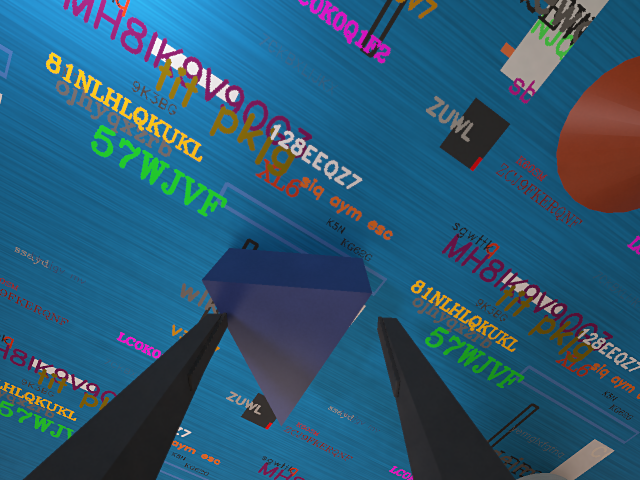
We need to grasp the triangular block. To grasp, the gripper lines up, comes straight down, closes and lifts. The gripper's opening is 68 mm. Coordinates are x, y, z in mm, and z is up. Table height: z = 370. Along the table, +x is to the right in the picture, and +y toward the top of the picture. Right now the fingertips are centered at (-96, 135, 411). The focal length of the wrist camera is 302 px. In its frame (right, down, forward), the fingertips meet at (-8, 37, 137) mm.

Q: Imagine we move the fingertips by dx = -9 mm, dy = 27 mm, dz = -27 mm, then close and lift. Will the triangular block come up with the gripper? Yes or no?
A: No

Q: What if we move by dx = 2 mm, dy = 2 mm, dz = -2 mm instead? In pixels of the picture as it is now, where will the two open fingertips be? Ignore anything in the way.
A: (232, 313) and (381, 316)

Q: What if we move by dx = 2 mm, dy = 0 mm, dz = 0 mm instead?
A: (232, 319) and (382, 322)
